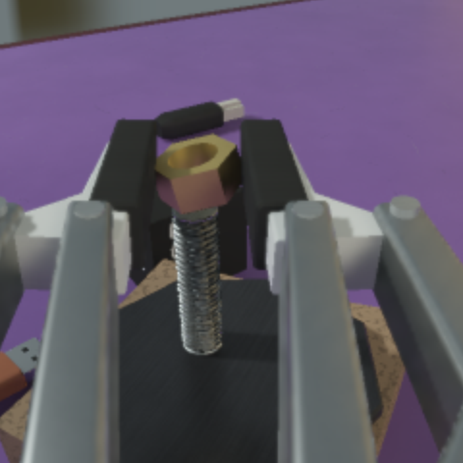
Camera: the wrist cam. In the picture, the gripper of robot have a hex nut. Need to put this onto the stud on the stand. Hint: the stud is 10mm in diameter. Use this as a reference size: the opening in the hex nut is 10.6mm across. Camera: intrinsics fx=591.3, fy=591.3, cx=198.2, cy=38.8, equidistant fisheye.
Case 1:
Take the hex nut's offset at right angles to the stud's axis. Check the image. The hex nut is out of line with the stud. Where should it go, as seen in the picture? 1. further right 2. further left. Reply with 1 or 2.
2

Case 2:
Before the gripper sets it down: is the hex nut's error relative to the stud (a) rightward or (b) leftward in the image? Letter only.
a

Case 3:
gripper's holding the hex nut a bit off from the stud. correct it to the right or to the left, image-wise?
to the left

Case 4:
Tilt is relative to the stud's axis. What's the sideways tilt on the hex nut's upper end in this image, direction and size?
Left, 12°

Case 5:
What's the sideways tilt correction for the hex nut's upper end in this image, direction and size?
Right, 12°

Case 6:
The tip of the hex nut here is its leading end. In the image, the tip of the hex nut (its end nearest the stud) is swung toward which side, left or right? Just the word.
right
